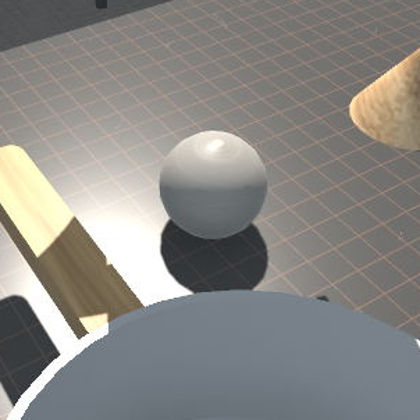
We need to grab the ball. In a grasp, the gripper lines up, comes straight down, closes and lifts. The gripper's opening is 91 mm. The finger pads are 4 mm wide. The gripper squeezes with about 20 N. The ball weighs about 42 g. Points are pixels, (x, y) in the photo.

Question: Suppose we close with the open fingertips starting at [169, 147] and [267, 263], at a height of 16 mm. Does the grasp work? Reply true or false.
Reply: true
